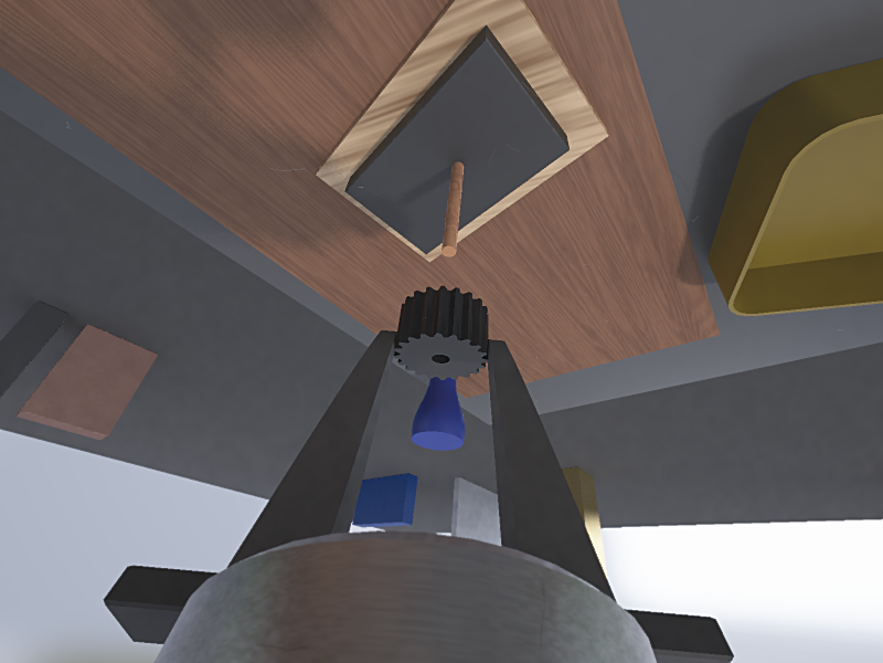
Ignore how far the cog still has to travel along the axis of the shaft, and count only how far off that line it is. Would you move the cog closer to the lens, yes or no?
Yes

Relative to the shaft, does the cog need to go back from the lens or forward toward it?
Forward toward the lens, 3.0 mm.

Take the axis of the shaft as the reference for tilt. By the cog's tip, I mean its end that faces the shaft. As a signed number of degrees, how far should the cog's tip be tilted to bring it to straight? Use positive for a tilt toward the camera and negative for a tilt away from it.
-3°

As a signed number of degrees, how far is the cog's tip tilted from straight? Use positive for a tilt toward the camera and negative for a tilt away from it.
+3°

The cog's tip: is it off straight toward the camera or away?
Toward, by 3°.

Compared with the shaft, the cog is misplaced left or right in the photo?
Right

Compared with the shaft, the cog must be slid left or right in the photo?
Left

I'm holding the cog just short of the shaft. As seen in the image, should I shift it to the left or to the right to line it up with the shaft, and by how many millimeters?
To the left, 1.0 mm
